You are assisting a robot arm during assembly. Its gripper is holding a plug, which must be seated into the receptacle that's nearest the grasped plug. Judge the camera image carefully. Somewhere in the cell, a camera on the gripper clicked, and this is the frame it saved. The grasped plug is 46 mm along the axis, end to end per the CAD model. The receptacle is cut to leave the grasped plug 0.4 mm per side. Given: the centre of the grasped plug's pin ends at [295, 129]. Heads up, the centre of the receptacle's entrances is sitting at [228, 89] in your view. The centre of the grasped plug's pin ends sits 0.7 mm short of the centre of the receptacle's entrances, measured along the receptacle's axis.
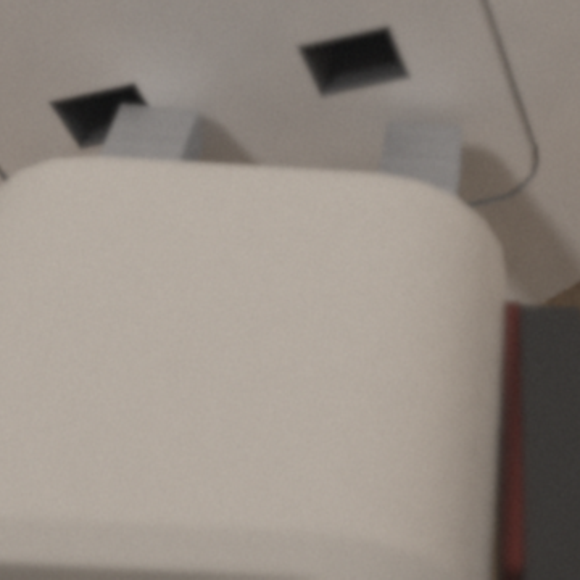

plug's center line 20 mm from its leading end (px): [247, 310]
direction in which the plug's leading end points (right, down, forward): [0.01, -0.64, 0.77]
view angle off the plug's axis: 42°
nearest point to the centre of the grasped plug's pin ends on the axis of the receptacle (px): [227, 95]
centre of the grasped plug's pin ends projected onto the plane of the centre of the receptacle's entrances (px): [296, 124]

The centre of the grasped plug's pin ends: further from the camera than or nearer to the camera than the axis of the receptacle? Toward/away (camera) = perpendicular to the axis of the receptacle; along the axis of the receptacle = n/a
further

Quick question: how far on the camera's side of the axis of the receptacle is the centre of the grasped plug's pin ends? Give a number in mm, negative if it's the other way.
-2

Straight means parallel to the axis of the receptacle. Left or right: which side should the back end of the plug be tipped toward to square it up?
Right

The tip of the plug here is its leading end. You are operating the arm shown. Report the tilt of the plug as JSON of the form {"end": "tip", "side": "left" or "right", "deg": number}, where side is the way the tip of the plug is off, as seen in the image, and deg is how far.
{"end": "tip", "side": "right", "deg": 2}

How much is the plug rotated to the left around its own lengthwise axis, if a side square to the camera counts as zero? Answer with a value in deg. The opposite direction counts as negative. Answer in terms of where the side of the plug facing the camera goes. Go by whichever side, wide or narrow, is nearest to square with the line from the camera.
14

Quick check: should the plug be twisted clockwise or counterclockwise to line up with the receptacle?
counterclockwise

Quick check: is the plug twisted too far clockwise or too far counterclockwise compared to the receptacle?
clockwise
